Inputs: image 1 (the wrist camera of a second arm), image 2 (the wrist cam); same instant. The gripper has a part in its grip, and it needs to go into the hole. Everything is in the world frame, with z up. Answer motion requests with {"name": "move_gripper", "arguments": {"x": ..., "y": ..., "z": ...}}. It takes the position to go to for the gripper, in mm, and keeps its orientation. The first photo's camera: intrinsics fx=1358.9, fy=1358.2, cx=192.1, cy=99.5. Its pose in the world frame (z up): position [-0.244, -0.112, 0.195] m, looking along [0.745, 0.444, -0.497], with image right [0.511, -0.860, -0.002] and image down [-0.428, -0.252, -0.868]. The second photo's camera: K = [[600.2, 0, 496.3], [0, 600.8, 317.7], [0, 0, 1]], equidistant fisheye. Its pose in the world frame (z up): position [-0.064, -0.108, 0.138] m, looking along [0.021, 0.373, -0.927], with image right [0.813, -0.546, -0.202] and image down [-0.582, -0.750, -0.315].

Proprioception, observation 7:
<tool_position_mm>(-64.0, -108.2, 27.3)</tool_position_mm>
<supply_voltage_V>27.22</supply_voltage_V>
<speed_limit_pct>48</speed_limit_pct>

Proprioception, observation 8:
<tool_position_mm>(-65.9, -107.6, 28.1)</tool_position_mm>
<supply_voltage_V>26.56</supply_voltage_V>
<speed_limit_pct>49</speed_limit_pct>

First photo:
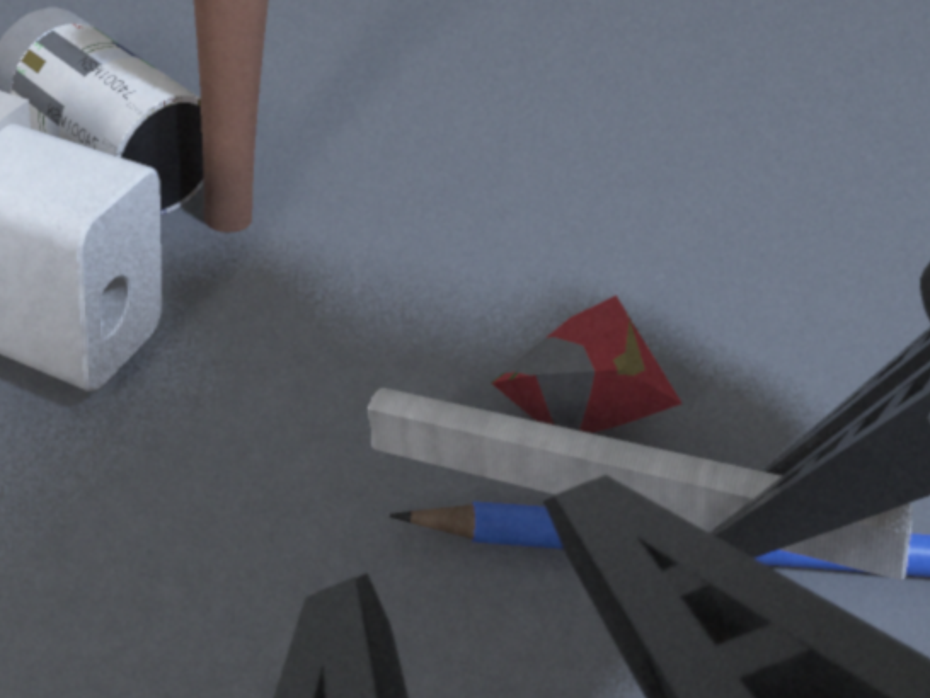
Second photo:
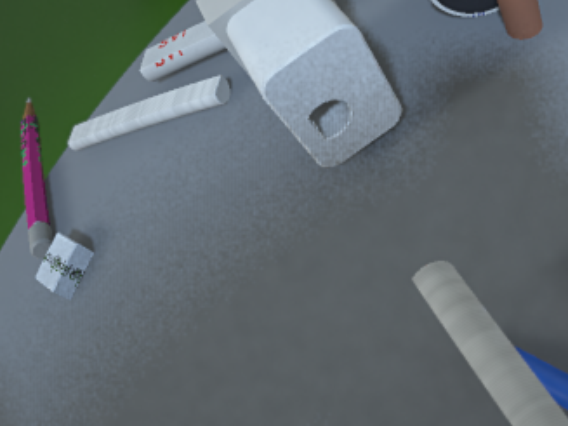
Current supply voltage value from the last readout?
26.56 V
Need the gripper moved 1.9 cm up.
{"name": "move_gripper", "arguments": {"x": -65.9, "y": -107.6, "z": 47.1}}
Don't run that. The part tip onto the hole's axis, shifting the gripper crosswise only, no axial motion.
{"name": "move_gripper", "arguments": {"x": -64.4, "y": -107.6, "z": 28.8}}
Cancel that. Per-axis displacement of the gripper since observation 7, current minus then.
(-1.9, 0.6, 0.8)
